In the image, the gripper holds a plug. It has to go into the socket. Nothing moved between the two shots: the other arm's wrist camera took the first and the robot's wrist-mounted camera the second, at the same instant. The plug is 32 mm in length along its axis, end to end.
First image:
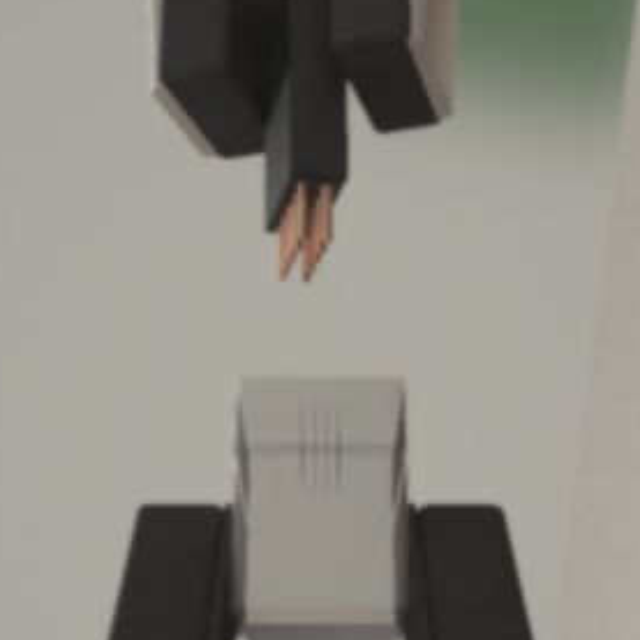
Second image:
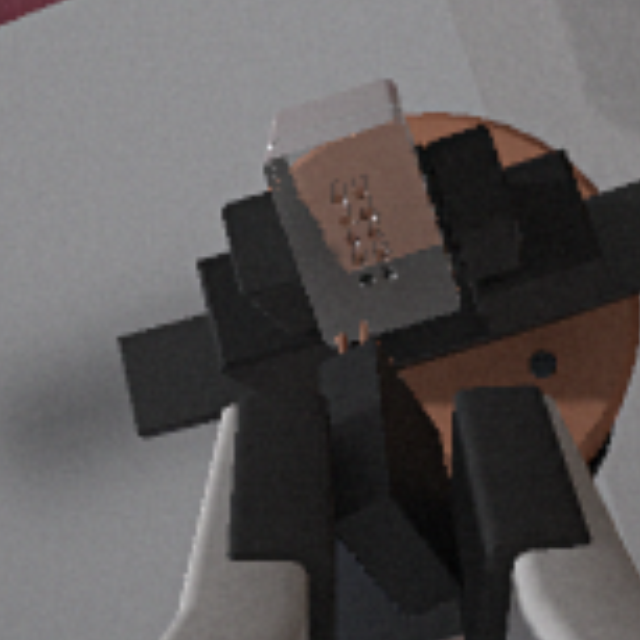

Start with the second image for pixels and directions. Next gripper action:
Tilt the plug's tail end 6 deg closer to the camera, pivoting on its tip. Roll it 13 deg clockwise, as seen from its tail end. Shift the plug 1 mm left and 9 mm closer to the camera. Then push it straight in.

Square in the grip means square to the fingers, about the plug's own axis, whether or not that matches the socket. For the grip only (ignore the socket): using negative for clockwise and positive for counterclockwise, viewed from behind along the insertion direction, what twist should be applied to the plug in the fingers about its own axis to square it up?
-31°

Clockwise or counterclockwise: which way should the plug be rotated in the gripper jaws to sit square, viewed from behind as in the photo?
Clockwise

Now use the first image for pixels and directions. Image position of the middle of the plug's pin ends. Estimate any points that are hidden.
x=304, y=261

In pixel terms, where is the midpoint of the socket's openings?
x=320, y=423

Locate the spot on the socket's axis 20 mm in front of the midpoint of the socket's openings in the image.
x=320, y=260

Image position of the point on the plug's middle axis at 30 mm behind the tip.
x=304, y=11

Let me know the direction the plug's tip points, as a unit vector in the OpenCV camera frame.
[0.00, 0.97, -0.26]

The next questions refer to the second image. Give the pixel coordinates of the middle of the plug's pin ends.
x=377, y=366

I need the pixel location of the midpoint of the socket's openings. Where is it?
x=363, y=237

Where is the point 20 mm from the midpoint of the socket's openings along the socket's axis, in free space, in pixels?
x=368, y=306

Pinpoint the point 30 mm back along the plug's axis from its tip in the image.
x=397, y=548

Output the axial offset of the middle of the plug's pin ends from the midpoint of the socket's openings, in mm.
14 mm

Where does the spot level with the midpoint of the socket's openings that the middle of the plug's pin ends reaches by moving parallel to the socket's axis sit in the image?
x=373, y=313

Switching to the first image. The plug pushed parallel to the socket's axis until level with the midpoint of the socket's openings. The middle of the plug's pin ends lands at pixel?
x=303, y=388

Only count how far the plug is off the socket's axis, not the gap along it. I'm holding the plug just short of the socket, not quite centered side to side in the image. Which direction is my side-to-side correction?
Rightward.
